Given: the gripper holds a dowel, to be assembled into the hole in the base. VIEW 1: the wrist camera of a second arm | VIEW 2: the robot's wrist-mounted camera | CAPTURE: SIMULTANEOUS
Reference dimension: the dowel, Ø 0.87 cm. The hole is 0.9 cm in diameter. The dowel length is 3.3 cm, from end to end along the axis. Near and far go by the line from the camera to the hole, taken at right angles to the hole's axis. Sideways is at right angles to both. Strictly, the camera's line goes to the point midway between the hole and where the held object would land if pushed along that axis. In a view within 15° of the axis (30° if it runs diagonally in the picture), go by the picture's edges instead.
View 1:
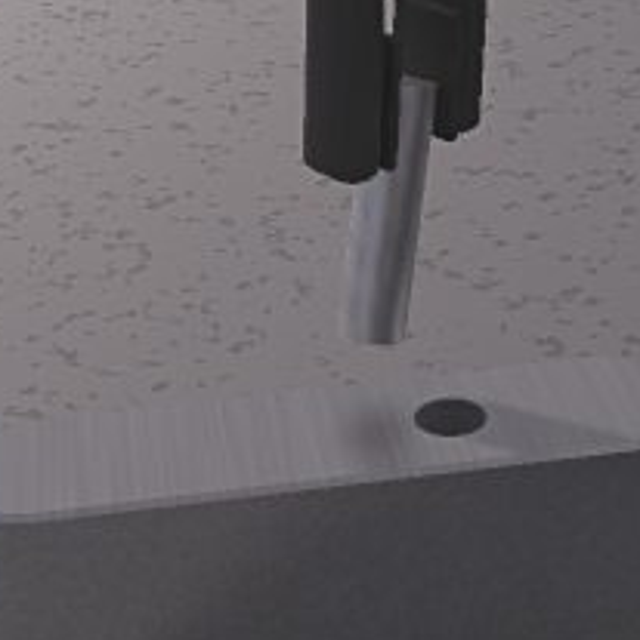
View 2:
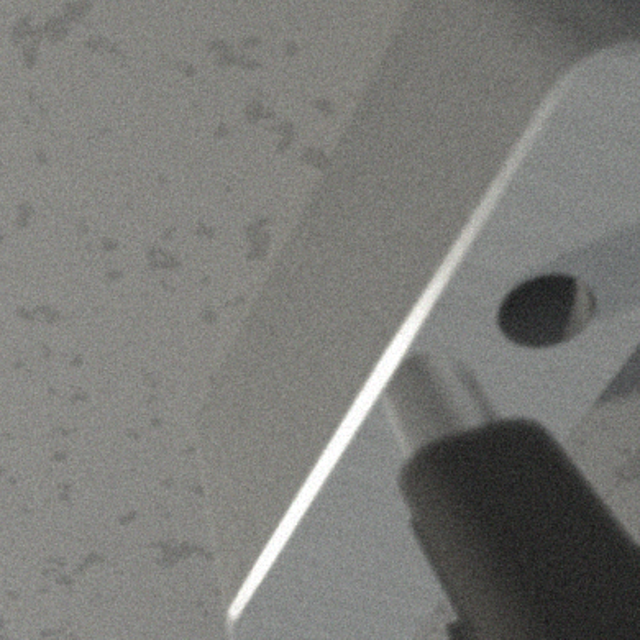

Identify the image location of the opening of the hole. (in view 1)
[450, 417]

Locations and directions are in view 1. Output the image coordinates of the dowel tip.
[371, 334]

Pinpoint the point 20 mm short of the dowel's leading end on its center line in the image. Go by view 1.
[390, 179]

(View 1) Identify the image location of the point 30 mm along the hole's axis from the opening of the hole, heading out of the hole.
[442, 192]

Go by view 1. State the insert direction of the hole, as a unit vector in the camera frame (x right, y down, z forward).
[0.06, 0.95, 0.30]

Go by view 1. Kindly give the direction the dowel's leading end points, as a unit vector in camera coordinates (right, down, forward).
[-0.12, 0.99, 0.09]

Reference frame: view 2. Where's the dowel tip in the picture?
[432, 394]

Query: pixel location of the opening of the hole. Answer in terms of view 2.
[546, 311]

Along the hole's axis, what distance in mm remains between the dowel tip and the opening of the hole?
6.9 mm

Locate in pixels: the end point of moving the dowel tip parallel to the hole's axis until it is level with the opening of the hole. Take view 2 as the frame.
[409, 345]

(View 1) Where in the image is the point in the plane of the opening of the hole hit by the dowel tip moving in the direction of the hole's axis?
[373, 383]

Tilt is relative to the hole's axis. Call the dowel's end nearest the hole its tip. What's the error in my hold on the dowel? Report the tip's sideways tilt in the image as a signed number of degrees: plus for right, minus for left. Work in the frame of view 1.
-9°

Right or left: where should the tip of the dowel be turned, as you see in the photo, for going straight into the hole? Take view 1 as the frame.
right

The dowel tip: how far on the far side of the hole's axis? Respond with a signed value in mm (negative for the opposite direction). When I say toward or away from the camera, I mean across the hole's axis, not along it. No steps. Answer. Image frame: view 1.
8.8

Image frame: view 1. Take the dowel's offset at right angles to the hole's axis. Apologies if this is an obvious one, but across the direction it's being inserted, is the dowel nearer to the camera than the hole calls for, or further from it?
further

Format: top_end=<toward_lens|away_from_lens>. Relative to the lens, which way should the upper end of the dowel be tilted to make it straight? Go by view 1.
top_end=toward_lens

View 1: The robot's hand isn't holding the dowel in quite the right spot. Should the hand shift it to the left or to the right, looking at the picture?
It should shift it to the right.

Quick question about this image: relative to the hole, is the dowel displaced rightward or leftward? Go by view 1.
It's displaced leftward.
